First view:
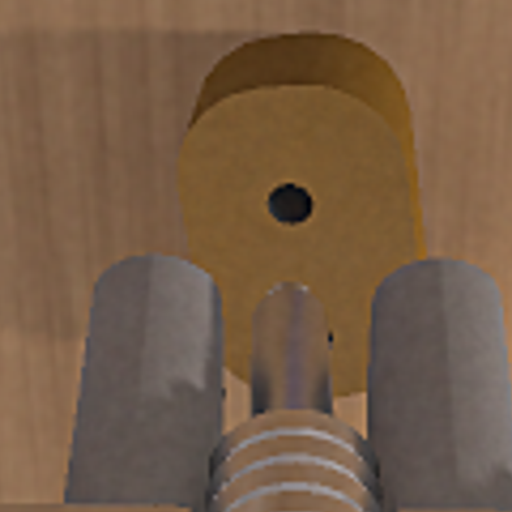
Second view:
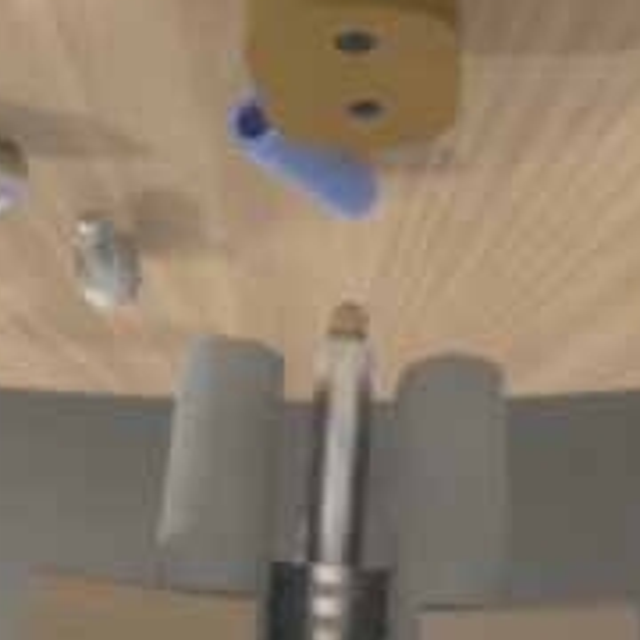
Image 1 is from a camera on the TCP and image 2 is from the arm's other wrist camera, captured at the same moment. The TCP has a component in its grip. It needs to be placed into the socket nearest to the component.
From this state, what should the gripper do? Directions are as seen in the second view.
Tilt the component's tail end 6 degrees right, pivoting on its leading end. Shift the component 2 mm right and 3 mm towards the camera. Then guide it straight in.
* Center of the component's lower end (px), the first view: (289, 295)
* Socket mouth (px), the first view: (290, 204)
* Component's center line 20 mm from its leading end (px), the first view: (291, 414)
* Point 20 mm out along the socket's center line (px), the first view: (271, 301)
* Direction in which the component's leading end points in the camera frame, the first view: [-0.01, -0.51, 0.86]
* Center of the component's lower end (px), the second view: (350, 305)
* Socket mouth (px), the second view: (365, 108)
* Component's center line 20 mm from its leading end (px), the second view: (337, 479)
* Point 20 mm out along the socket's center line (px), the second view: (369, 269)
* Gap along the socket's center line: 24 mm
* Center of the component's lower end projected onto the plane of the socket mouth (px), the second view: (347, 117)
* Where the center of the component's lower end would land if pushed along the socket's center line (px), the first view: (309, 180)
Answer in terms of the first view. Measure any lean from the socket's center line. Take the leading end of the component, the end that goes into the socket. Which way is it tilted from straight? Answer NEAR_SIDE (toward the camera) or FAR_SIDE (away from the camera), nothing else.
FAR_SIDE
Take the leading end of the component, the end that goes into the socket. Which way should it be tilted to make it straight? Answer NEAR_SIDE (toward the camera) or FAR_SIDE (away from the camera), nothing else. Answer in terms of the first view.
NEAR_SIDE
